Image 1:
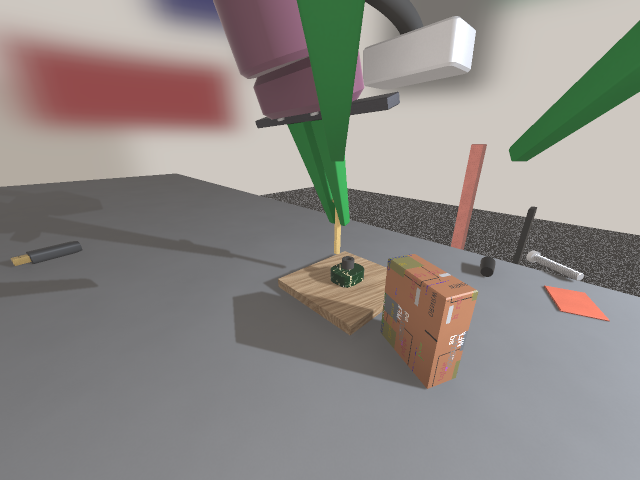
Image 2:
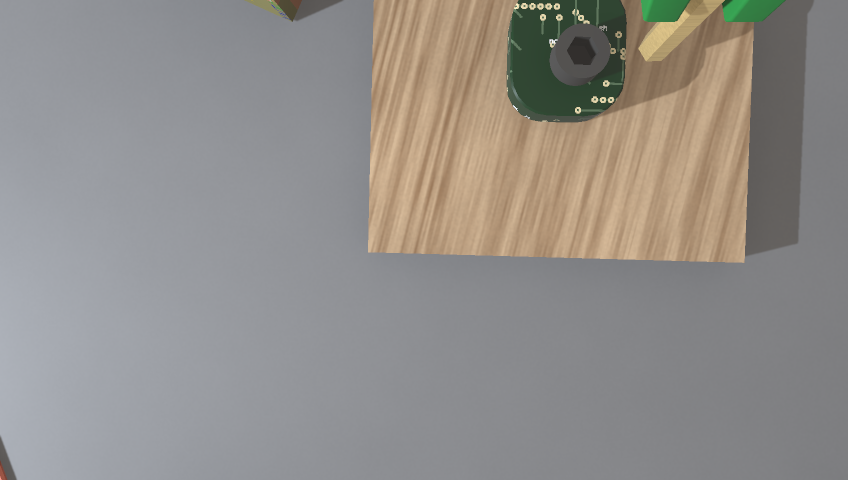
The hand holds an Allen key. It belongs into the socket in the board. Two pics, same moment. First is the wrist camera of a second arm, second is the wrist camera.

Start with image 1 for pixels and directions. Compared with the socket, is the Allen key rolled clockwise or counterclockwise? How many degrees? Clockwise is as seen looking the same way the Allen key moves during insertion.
1 degree counterclockwise
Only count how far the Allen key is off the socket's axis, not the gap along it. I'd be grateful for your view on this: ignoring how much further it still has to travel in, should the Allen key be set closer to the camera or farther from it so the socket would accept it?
closer
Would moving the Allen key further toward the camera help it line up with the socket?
Yes
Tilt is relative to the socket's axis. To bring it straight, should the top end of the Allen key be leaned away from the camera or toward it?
Lean it 3 degrees away from the camera.
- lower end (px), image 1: [336, 253]
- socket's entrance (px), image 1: [348, 258]
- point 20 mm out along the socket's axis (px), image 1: [349, 237]
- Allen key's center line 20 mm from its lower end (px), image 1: [337, 232]
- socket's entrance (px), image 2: [582, 50]
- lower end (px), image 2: [653, 48]
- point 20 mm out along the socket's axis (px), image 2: [605, 21]
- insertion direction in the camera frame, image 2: [0.04, -0.03, 1.00]
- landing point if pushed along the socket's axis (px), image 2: [651, 50]
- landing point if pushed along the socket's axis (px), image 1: [336, 254]
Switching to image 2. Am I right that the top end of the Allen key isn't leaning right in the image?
Yes
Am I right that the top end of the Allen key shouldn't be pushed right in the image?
No
